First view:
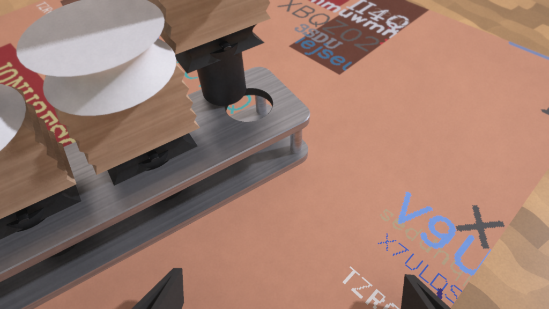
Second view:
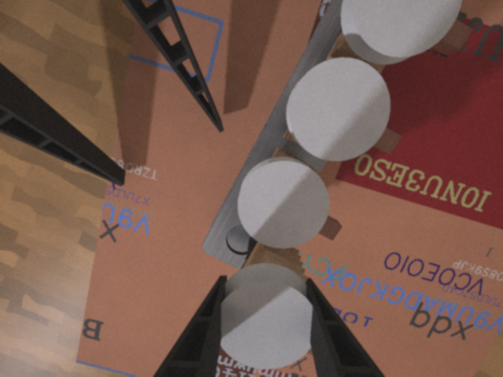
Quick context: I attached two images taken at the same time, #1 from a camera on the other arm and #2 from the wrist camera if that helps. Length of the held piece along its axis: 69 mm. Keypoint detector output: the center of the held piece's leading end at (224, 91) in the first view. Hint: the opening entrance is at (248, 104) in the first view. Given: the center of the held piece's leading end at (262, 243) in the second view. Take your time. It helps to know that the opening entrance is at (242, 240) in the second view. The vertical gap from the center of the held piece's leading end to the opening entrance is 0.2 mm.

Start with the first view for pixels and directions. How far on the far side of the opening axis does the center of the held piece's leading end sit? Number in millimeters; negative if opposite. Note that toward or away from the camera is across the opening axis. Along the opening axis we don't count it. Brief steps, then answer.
The first view: tip at (224, 91), opening at (248, 104)
The second view: tip at (262, 243), opening at (242, 240)
Let g be the gap along the axis, d the offset away from the first view's camera, and s the offset to the right in the first view
s ≈ -8.7 mm
In the first view it looks 6.1 mm out along the axis: 0.73 g + 0.68 d + 0.03 s = 6.1
In the second view it looks 12.7 mm across the axis (right is positive): 0.73 d - 0.69 s = 12.7
Solving: g = 0.2 mm, d = 9.2 mm
Answer: 9.2
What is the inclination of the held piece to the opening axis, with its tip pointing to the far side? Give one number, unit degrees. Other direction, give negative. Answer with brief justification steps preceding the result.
Tip at (224, 91)
30 mm back along its center line: (212, 24)
If it were straight, that would be at (212, 24)
The difference has a component of 0.0 px to the far side
At about 1.58 px/mm, that's 0.0 / 1.58 = 0.0 mm
Its tail end leans asin(0.0 / 30) = 0° that way
Answer: 0
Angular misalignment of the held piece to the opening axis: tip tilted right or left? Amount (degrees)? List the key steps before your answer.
Tip at (224, 91)
30 mm back along its center line: (212, 24)
If it were straight, that would be at (212, 24)
The difference has a component of 0.0 px right
At about 2.93 px/mm, that's 0.0 / 2.93 = 0.0 mm
Its tail end leans asin(0.0 / 30) = 0° that way
Answer: 0°
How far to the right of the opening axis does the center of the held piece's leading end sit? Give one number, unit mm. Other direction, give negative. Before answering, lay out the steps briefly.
Tip at (224, 91), opening at (248, 104)
Gap along the axis ≈ 0.2 mm
Pushed straight in, it lands at (224, 91)
Its miss has a component of 21.7 px left
Scale that way ≈ 2.5 px/mm
Offset = 21.7 / 2.5 = 8.7 mm
Answer: -8.7
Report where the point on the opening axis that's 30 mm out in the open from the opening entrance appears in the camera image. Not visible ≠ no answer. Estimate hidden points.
(240, 37)
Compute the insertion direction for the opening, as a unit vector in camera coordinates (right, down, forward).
[0.04, 0.63, 0.78]
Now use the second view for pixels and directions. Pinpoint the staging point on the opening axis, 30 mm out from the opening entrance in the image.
(238, 265)
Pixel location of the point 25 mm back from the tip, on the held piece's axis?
(263, 264)
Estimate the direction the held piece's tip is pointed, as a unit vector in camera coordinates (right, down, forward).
[0.02, -0.24, 0.97]
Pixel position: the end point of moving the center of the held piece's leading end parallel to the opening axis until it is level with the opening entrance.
(262, 243)
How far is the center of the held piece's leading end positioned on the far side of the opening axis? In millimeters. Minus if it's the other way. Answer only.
1.2
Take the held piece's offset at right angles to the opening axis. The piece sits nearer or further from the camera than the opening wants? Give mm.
Further, 1.2 mm.
